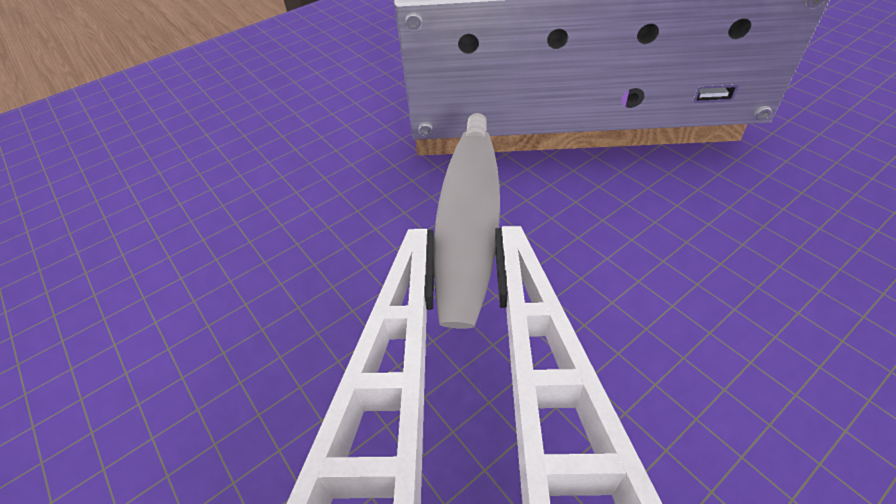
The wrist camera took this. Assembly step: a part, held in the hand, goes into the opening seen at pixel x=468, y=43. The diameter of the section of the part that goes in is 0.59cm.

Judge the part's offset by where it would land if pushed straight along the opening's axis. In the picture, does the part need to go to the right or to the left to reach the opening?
It needs to go to the left.
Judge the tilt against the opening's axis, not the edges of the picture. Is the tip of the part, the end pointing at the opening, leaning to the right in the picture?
Yes
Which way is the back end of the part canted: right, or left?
It's canted left.
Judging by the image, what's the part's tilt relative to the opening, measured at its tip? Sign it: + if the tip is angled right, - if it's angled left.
5°
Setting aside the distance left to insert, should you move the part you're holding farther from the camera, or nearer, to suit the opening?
Nearer
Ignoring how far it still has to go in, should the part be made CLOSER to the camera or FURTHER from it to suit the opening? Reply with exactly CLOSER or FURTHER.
CLOSER
